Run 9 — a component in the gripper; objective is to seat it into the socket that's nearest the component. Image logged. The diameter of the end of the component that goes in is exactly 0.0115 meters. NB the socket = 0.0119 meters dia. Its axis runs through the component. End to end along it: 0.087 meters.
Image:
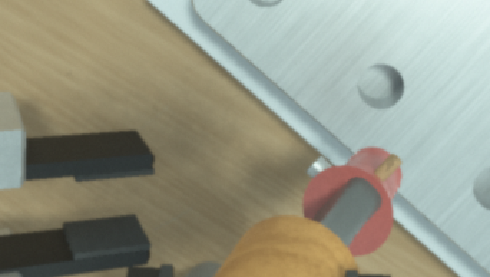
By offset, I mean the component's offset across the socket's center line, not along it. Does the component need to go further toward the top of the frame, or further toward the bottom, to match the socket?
Further toward the top
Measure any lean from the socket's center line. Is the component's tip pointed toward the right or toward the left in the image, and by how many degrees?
Toward the right, 15°
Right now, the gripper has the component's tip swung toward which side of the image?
Right
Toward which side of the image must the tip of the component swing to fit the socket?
Left
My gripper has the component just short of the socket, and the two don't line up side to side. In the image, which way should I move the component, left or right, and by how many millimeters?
Right, 3 mm
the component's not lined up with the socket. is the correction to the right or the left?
to the right
